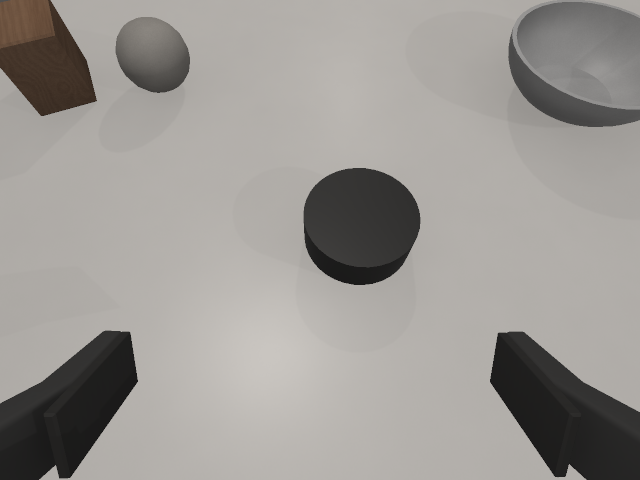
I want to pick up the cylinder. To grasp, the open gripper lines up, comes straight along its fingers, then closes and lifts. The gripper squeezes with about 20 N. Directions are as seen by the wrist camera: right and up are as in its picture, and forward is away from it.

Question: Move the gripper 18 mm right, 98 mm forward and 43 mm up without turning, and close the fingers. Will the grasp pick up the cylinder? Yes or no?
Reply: Yes
